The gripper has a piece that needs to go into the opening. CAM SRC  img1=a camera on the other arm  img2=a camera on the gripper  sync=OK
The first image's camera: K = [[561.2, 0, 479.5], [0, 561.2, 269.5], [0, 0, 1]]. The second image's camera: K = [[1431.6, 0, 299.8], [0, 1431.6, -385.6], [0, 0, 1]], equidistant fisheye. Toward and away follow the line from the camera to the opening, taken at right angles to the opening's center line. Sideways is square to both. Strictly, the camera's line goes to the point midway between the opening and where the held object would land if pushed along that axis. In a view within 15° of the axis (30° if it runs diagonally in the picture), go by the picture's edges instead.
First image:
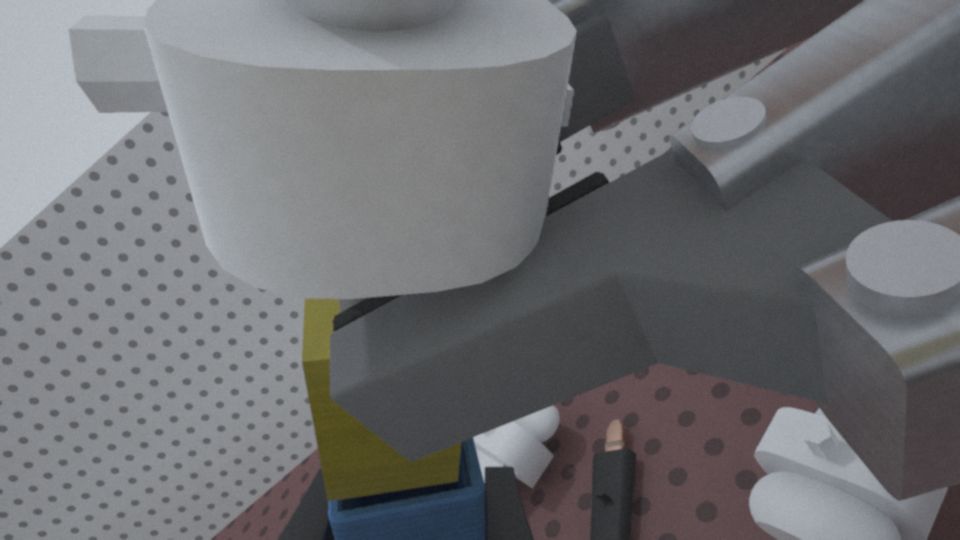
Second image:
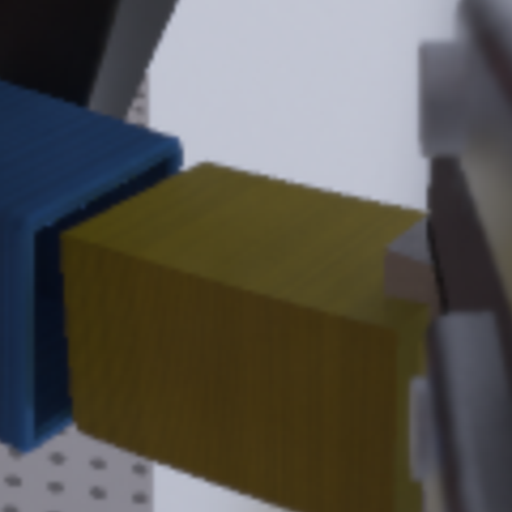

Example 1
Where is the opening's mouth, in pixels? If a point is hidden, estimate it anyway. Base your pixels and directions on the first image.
(402, 443)
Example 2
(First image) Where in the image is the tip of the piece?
(388, 439)
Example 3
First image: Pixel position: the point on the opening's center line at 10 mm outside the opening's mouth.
(395, 395)
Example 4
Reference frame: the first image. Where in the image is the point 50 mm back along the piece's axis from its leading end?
(371, 103)
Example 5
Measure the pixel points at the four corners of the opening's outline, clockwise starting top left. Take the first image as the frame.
(341, 408), (451, 391), (471, 484), (341, 508)
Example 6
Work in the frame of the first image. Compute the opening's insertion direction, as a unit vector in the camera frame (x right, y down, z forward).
[0.01, 0.83, 0.56]
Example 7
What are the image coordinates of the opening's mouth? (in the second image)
(107, 294)
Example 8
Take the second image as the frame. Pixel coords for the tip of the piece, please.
(135, 291)
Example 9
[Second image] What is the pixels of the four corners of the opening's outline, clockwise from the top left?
(38, 235), (174, 158), (165, 342), (37, 434)
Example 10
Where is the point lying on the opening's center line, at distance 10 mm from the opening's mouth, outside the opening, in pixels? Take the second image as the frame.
(220, 335)
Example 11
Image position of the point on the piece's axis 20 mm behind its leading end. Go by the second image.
(364, 360)
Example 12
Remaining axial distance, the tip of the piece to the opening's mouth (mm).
1.3 mm
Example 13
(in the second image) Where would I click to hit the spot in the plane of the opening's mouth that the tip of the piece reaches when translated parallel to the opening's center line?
(120, 286)
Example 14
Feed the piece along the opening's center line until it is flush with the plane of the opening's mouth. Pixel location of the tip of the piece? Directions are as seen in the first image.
(389, 445)
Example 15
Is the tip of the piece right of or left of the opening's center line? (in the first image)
left
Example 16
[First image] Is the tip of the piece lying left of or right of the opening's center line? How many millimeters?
left, 1.8 mm
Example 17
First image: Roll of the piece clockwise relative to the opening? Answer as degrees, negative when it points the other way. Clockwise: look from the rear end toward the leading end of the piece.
-1
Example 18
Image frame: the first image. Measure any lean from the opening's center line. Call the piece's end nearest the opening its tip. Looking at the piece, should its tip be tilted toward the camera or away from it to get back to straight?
toward
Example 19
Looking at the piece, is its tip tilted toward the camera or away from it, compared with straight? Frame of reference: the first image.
away
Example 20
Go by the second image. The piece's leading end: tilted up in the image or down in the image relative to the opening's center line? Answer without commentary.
down
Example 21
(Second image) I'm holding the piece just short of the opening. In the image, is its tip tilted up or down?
Down
